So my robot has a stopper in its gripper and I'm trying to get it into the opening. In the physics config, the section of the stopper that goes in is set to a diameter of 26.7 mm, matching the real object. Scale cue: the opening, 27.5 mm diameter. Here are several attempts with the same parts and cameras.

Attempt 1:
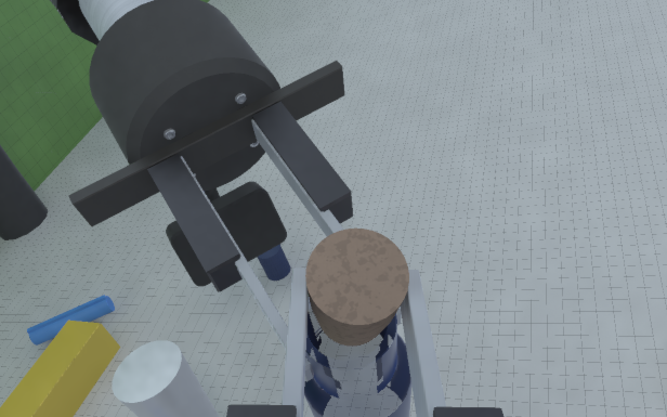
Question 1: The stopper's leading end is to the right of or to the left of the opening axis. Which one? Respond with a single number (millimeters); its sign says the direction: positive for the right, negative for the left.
2

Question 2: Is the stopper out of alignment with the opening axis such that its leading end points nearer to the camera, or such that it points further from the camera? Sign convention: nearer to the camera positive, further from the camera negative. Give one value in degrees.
-7.5

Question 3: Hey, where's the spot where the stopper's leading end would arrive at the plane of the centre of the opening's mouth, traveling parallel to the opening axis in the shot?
(352, 322)

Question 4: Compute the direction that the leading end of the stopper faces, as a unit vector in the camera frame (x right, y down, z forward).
[-0.02, 0.40, 0.92]

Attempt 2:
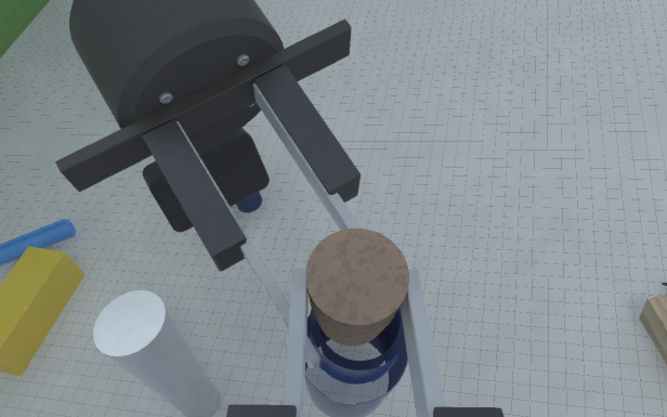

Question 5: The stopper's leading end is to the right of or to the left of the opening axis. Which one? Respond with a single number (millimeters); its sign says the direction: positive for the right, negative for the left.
-3

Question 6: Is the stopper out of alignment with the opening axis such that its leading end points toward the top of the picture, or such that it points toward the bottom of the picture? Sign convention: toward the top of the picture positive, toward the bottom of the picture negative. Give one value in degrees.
-3.5

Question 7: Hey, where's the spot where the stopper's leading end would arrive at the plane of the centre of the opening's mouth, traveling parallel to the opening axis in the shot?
(350, 319)

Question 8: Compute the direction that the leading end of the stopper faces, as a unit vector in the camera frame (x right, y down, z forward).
[-0.02, 0.40, 0.92]

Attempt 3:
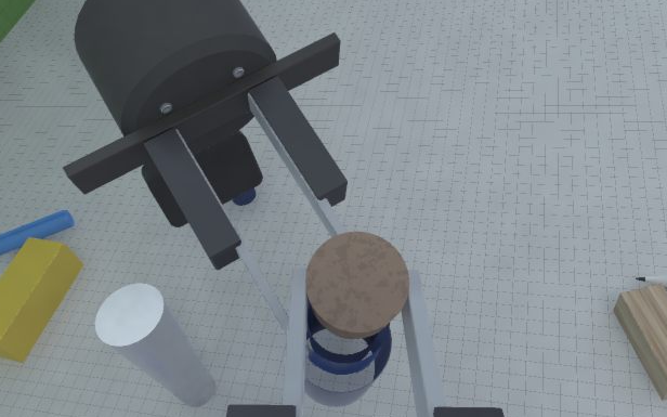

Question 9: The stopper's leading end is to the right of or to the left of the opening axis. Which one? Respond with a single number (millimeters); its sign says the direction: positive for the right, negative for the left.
1

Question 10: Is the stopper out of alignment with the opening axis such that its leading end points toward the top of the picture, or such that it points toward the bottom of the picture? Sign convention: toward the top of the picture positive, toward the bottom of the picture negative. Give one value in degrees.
1.9

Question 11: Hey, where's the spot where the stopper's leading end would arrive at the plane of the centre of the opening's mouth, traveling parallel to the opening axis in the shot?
(347, 322)

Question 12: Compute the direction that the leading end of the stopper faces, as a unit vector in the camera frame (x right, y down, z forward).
[-0.01, 0.29, 0.96]

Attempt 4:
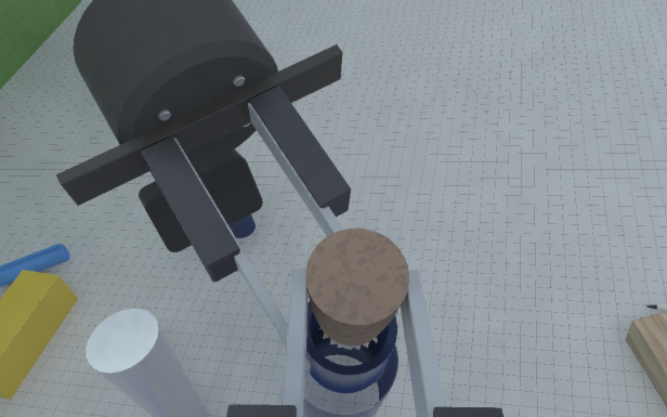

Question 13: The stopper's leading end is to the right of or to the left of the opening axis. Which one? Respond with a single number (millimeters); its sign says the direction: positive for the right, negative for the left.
0

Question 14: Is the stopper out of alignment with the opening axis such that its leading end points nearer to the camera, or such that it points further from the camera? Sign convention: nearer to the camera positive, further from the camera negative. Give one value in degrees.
0.0

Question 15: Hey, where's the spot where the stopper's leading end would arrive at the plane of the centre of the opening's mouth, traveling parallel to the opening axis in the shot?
(349, 326)

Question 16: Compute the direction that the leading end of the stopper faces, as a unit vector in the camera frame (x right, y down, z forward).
[-0.02, 0.40, 0.92]
